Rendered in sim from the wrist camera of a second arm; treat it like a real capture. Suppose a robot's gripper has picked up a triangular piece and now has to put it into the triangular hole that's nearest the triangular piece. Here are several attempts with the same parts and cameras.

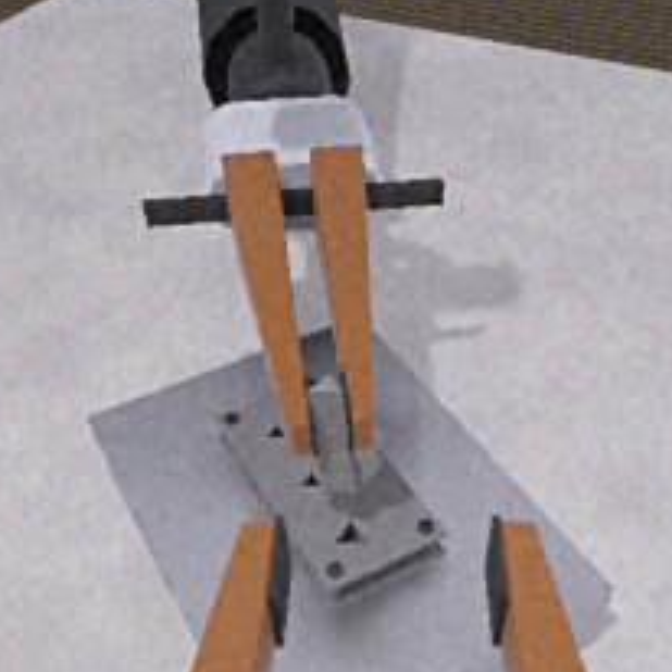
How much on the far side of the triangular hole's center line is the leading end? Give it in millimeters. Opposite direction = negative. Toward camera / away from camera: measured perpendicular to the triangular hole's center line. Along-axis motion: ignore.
2.8
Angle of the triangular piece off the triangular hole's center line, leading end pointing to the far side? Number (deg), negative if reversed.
-6
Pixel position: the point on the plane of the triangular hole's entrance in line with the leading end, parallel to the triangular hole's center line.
(345, 528)

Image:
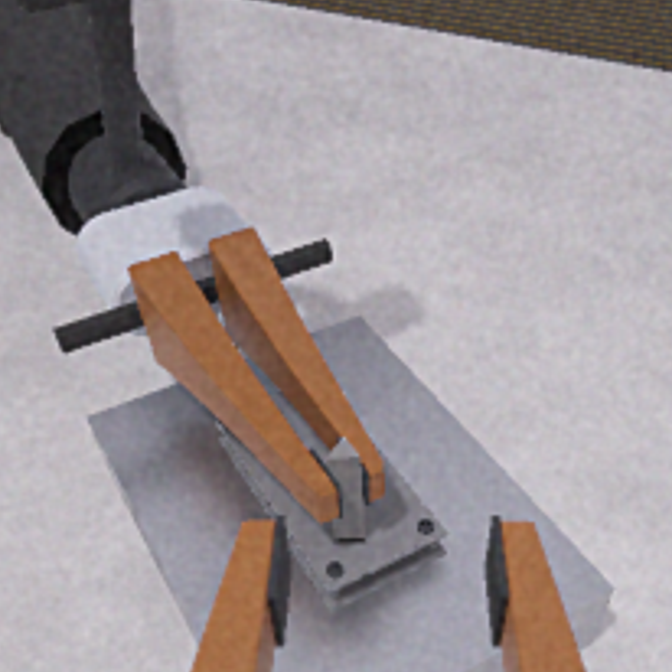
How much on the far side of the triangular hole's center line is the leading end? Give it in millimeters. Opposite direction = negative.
0.0
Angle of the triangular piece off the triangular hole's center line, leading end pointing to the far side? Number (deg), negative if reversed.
0
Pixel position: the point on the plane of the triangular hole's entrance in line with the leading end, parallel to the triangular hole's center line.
(350, 534)
